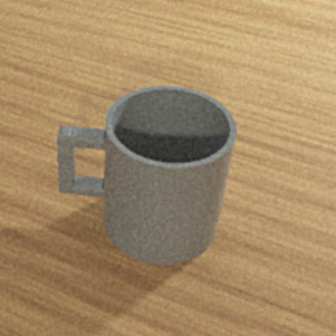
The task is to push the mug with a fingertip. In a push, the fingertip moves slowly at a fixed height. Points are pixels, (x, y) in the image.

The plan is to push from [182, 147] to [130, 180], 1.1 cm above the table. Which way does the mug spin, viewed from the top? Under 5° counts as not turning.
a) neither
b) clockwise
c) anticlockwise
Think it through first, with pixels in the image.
In the image, it goes mostly left.
The center of mass is at [153, 180]. Projected to the push's height, it's at [150, 206].
The push's line passes above the center of mass.
Pushing left, above the center of mass, turns it counterclockwise.
Answer: c
